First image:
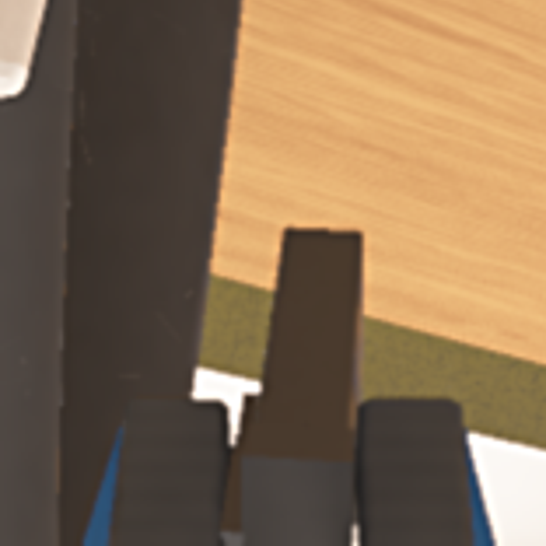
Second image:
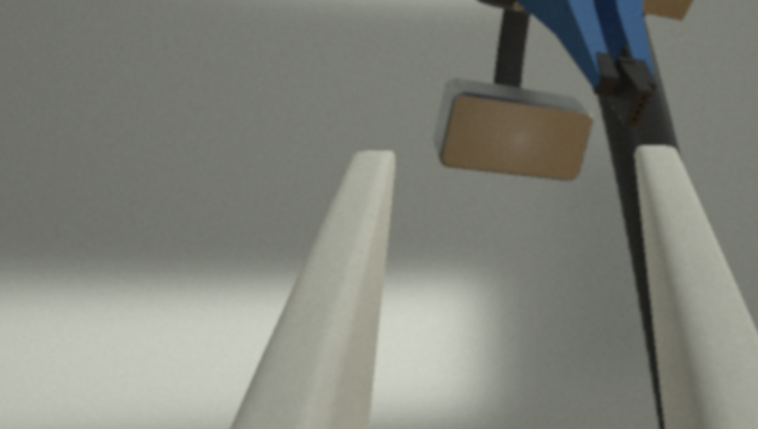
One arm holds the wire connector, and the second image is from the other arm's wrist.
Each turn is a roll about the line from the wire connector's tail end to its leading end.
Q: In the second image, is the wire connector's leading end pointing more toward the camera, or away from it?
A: toward
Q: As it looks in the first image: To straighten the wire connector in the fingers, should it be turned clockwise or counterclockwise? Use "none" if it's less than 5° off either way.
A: none
